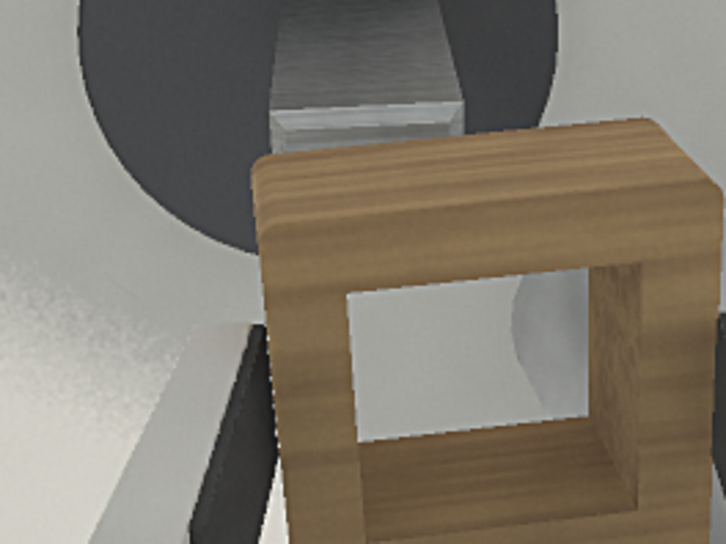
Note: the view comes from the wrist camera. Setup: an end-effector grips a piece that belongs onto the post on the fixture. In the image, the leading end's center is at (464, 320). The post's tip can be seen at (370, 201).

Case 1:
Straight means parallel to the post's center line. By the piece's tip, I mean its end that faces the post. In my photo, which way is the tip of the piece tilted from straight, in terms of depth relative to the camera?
Away from the camera
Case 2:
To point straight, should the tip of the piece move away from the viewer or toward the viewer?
toward
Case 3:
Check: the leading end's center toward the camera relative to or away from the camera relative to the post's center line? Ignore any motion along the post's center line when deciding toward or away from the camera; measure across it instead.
Toward
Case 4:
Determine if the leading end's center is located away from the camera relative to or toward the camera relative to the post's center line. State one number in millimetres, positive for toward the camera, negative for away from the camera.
3
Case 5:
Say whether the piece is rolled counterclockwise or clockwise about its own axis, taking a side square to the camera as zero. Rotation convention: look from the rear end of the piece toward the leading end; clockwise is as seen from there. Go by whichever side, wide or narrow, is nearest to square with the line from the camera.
Clockwise
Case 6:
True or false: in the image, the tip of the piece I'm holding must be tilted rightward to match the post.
True
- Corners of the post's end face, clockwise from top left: (284, 130), (449, 122), (451, 268), (295, 275)
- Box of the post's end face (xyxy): [284, 122, 451, 275]
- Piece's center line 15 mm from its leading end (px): (493, 392)
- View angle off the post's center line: 24 deg
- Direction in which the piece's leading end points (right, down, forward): [-0.10, -0.38, 0.92]
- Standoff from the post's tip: 40 mm
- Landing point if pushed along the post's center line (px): (437, 169)
